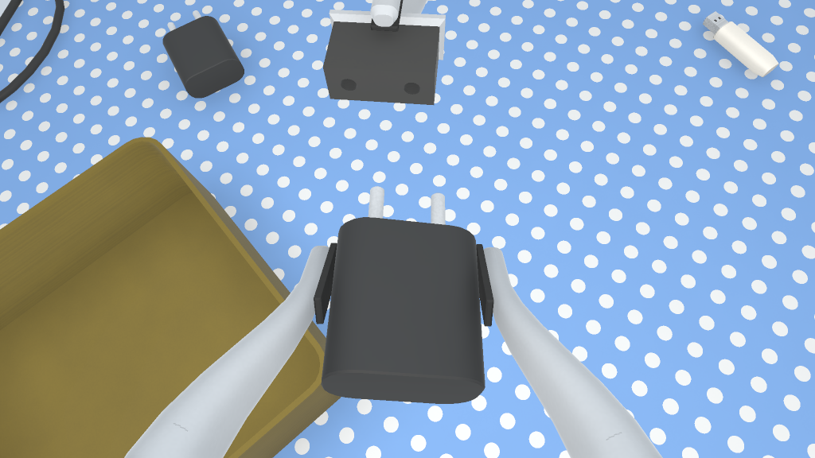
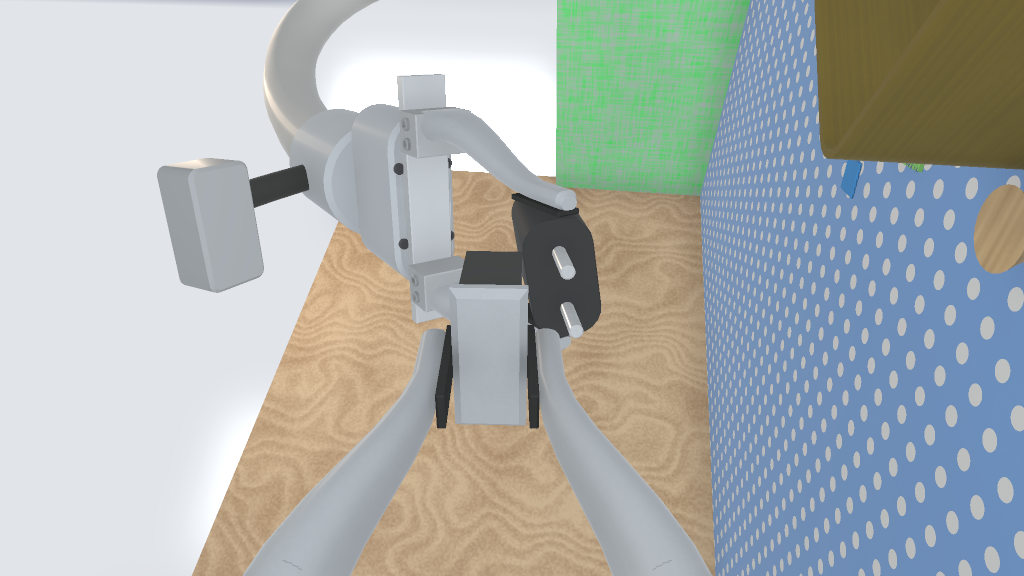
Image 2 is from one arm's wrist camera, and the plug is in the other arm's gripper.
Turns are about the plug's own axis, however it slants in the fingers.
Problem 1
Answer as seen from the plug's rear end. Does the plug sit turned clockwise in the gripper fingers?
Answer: yes
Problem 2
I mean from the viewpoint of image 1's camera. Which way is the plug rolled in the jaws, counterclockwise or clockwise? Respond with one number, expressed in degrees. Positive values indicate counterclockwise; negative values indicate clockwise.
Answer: -9
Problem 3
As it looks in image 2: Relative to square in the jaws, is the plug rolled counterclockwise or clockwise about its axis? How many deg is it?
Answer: counterclockwise, 9°
